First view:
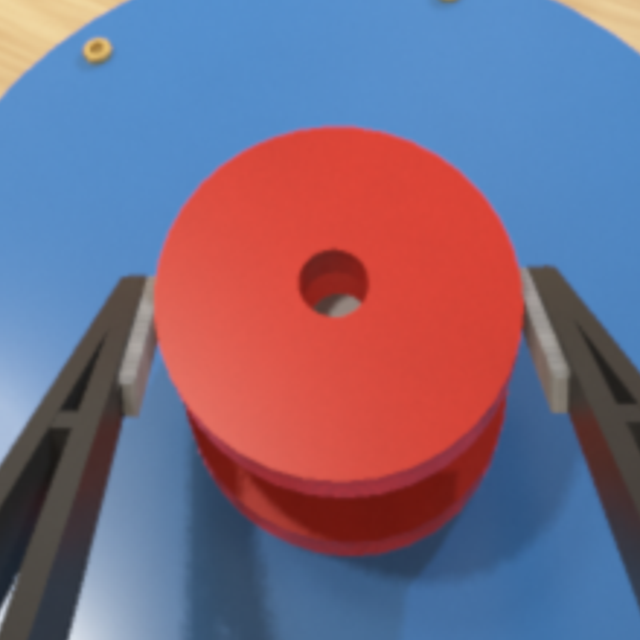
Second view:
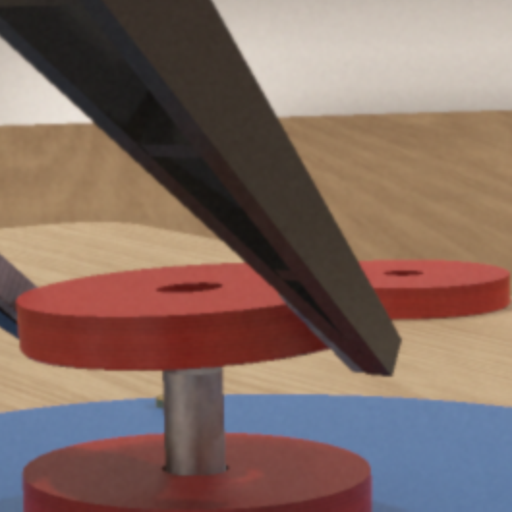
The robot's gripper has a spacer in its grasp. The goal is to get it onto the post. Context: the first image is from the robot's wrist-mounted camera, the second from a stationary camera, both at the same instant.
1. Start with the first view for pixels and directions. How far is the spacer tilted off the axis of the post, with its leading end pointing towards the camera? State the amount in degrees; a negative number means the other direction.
-1
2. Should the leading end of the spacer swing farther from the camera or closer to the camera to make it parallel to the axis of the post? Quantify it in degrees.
closer, 1 degree
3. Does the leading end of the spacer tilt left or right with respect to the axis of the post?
right
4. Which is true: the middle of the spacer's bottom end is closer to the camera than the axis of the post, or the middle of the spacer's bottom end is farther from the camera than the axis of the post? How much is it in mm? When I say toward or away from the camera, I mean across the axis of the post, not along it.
farther, 0.6 mm
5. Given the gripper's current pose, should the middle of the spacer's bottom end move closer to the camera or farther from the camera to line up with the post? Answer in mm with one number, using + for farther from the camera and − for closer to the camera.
-0.6
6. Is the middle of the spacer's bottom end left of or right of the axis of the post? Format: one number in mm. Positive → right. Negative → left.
-0.2
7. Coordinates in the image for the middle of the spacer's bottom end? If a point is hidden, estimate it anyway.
(336, 304)
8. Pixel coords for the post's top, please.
(339, 322)
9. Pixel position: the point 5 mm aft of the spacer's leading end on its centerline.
(334, 287)
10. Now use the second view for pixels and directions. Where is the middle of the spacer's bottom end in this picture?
(193, 338)
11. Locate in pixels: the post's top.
(192, 369)
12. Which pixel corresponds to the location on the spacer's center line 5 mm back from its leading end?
(189, 298)
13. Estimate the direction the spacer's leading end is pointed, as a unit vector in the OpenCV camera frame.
[0.08, 1.00, 0.04]
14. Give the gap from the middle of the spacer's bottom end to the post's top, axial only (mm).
3.7 mm
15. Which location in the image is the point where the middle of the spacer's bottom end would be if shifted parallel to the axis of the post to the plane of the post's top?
(193, 368)
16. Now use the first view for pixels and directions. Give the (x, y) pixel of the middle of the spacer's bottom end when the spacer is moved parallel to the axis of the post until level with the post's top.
(337, 317)
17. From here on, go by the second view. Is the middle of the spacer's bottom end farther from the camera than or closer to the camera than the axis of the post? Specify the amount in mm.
farther, 0.6 mm
